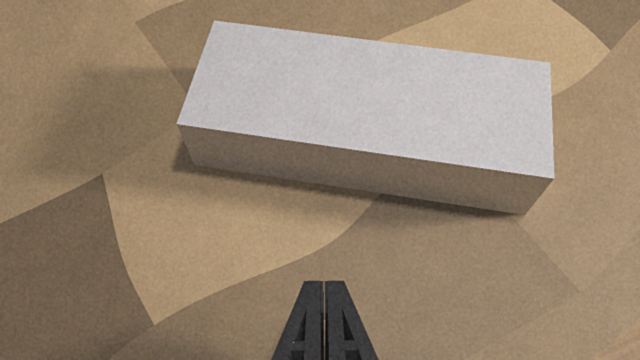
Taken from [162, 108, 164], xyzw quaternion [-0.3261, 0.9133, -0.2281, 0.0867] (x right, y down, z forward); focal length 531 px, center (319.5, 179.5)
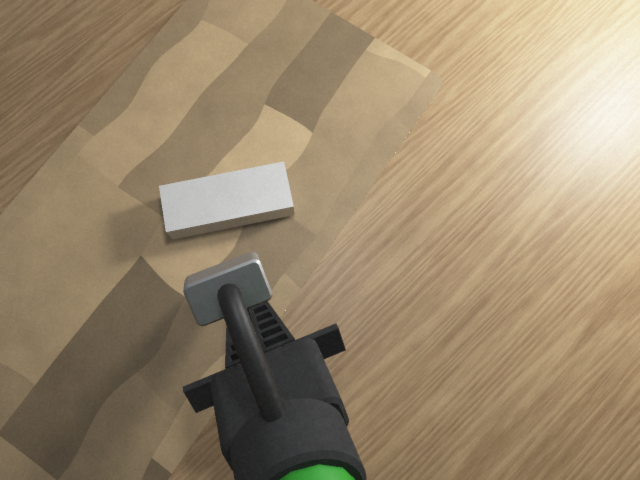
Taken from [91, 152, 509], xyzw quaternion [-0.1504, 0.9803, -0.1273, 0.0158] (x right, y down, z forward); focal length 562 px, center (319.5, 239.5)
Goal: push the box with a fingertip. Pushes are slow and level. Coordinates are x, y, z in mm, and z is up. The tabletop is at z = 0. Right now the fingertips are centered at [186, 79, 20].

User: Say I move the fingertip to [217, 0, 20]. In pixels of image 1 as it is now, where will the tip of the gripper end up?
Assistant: [399, 75]

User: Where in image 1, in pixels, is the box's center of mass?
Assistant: [366, 115]

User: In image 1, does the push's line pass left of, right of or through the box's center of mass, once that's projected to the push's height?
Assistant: Right of it

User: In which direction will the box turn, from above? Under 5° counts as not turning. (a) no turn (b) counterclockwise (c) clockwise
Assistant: b
